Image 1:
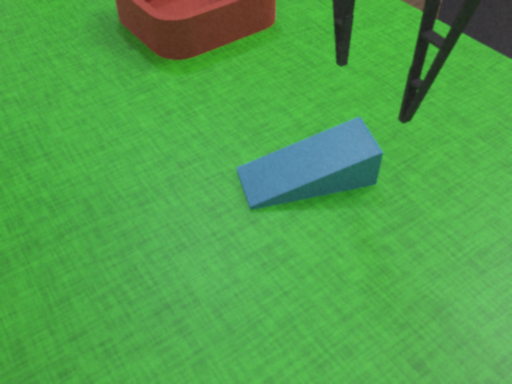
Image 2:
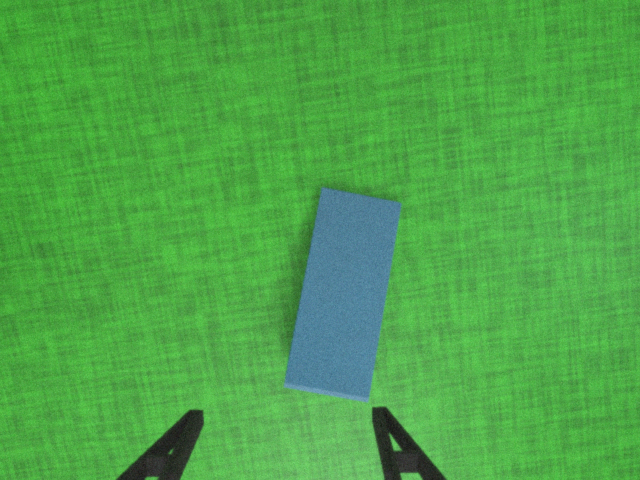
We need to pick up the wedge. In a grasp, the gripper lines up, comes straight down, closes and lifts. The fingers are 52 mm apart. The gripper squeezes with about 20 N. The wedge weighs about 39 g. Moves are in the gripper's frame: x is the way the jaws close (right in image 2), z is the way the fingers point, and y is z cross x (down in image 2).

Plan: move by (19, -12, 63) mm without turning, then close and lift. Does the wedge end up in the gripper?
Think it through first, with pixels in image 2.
Open fingertips: (280, 314) and (399, 312)
Their height above the table: 9 mm
Way in: clear.
The fingers overlap it by 11 mm from their tips.
Width at the pads: 36 mm
Once gripped, the pads press on it about 10° from head-on.
Weight: about 39 g
Center of mass: (338, 312), 1 mm horizontally from the middle of where it's gripped
The pads can hold that.
Answer: Yes.

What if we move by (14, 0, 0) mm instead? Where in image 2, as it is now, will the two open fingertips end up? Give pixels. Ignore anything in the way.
(250, 416) and (418, 413)

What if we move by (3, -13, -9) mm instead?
(204, 389) and (385, 386)

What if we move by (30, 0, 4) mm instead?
(300, 409) and (463, 406)

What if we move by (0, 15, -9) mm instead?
(199, 478) and (375, 475)
